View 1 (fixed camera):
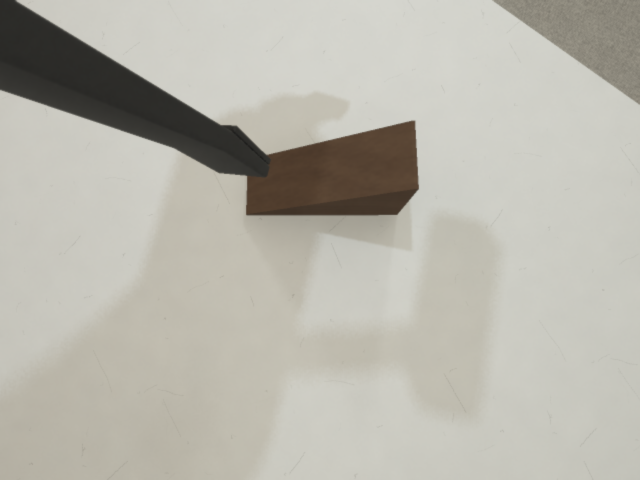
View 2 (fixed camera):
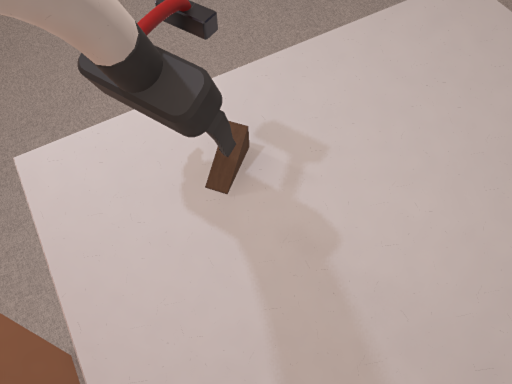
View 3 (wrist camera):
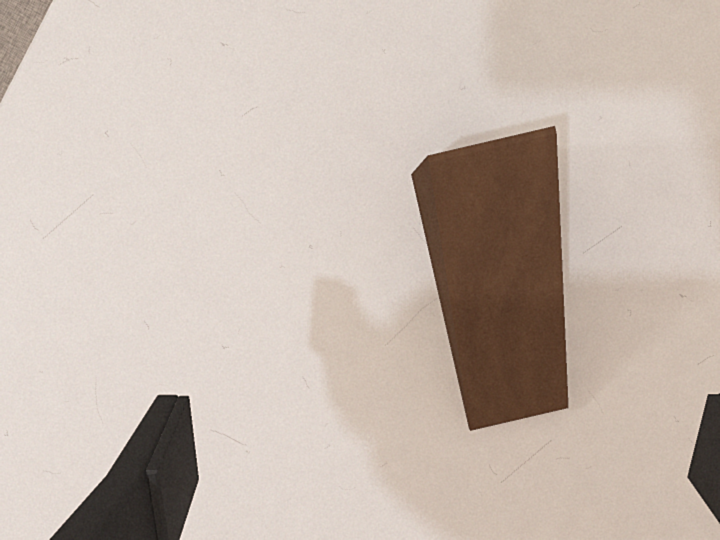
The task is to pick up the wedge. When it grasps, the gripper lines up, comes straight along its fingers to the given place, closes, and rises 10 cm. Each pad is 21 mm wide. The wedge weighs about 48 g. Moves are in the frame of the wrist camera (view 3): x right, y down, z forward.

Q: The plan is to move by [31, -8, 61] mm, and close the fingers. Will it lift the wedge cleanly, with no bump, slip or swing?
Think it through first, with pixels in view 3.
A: Open fingertips: [351, 358] and [692, 357]
Their height above the table: 27 mm
Way in: clear.
Between the pads: nothing. They close 6 mm short of it.
Answer: No.

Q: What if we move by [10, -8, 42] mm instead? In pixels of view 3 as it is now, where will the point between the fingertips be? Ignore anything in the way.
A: [463, 367]
